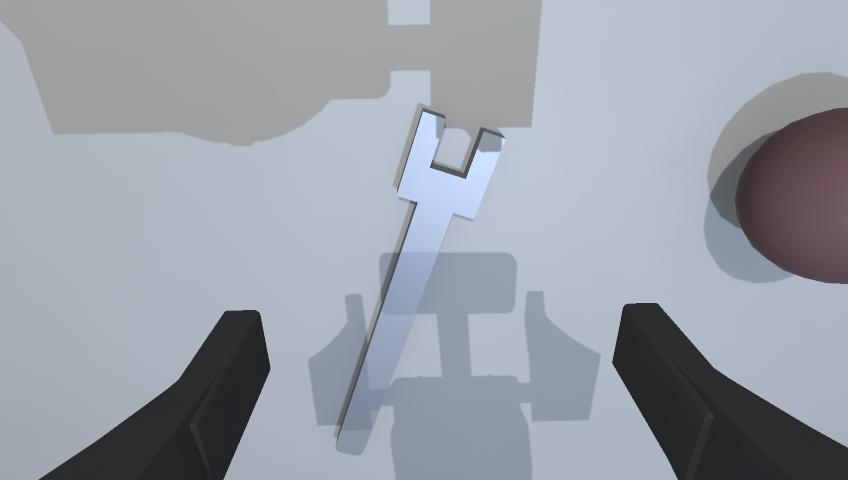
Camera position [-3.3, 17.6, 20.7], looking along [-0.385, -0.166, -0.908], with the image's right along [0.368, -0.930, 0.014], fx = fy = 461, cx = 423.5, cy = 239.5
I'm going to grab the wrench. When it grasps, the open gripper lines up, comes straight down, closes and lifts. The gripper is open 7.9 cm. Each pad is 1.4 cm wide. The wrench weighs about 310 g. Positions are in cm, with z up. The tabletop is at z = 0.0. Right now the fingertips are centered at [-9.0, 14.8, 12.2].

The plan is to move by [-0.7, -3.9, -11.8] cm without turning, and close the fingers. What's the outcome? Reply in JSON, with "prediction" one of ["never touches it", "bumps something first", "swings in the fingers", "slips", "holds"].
{"prediction": "bumps something first"}

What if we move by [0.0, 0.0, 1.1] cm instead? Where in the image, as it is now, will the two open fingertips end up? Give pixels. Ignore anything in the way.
[249, 375] and [638, 368]
